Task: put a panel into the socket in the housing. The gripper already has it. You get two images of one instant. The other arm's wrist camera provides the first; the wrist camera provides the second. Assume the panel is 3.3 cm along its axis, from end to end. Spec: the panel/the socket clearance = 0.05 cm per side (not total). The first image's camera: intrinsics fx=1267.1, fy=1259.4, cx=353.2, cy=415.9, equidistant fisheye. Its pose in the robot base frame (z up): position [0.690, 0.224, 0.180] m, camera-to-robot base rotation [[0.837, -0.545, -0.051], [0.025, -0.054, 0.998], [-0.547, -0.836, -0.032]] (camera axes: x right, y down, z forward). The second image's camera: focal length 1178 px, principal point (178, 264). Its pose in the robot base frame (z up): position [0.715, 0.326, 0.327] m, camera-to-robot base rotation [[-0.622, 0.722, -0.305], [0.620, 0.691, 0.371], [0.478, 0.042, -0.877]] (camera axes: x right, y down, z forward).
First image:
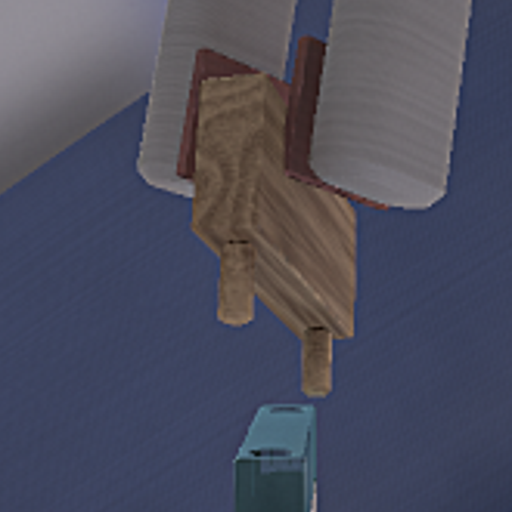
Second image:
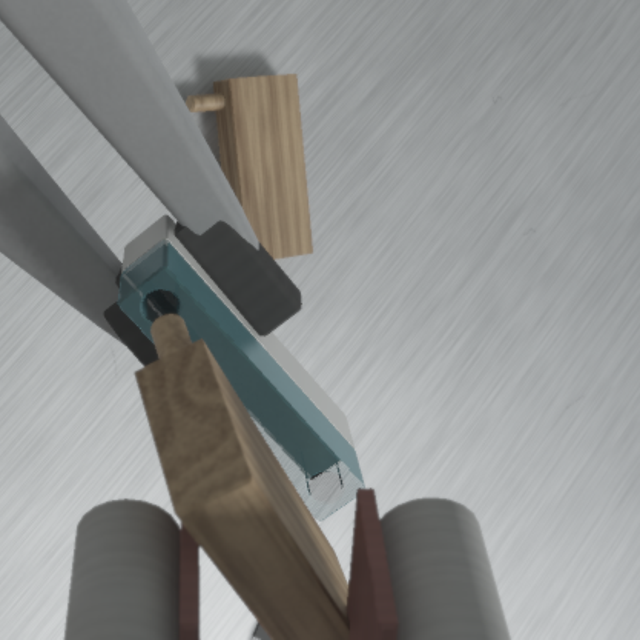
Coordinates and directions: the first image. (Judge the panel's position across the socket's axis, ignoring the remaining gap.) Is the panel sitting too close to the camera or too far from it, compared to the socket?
Too close
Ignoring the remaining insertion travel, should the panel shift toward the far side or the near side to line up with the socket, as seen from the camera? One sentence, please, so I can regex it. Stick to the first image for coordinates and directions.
It should shift toward the far side.
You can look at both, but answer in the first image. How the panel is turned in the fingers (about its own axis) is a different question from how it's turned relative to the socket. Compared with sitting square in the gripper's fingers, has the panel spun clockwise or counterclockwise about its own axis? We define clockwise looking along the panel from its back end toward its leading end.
Counterclockwise
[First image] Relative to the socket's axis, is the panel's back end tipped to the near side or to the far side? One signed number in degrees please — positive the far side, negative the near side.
22
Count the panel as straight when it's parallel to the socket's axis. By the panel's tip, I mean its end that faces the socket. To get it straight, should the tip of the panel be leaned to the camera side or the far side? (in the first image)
Lean it 22° to the far side.
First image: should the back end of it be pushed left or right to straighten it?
left
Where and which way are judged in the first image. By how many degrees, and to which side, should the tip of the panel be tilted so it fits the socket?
2° to the right
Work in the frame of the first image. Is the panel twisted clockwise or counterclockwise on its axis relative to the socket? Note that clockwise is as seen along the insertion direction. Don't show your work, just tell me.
Clockwise
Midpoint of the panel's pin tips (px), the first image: (279, 361)
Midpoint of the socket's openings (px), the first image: (279, 429)
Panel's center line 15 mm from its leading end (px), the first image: (282, 263)
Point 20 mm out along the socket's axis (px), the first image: (278, 294)
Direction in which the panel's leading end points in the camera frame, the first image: [-0.02, 0.97, -0.23]
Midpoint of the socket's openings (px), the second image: (245, 400)
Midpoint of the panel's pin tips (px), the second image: (223, 411)
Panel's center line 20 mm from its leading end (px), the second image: (263, 523)
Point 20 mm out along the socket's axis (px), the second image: (253, 470)
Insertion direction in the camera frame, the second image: [0.00, -0.36, 0.93]
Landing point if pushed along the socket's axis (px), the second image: (221, 377)
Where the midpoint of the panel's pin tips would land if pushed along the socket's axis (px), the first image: (280, 435)
